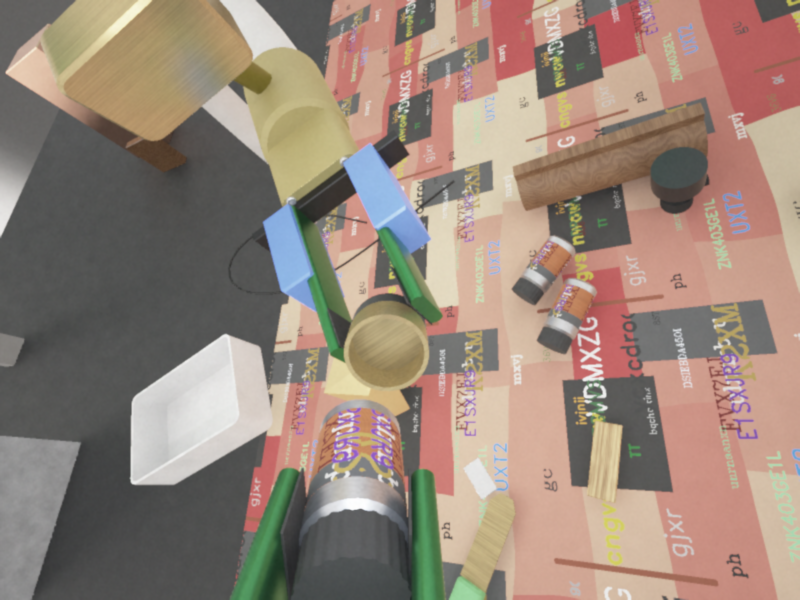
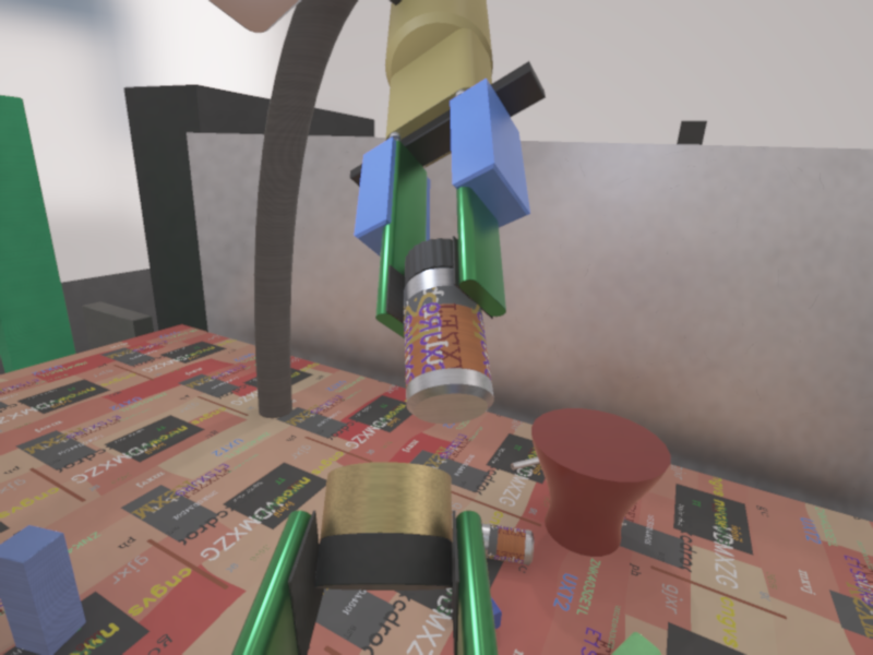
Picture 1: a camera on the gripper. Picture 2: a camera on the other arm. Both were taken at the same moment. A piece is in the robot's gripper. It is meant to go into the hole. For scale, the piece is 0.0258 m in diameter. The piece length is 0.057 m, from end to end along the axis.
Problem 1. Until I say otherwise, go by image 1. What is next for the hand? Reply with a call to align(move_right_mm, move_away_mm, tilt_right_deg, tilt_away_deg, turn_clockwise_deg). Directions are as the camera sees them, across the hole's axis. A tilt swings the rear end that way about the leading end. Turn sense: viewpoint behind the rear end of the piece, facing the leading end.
align(5.5, -17.6, -4, 1, 0)
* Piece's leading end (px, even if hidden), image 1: x=360, y=430
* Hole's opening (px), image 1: x=386, y=354
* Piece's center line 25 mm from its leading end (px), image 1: x=357, y=486
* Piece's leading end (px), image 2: x=450, y=409
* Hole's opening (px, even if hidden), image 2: x=389, y=478
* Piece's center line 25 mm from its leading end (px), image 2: x=444, y=337
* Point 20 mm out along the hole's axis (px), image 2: x=393, y=404
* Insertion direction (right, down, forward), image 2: [0.00, 0.86, -0.52]
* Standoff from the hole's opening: 22.0 mm
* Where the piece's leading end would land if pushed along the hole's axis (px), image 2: x=451, y=487
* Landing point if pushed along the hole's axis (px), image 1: x=366, y=394
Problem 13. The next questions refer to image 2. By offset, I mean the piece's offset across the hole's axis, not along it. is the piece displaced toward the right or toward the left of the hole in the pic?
toward the right
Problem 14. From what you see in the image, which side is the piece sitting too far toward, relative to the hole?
The right
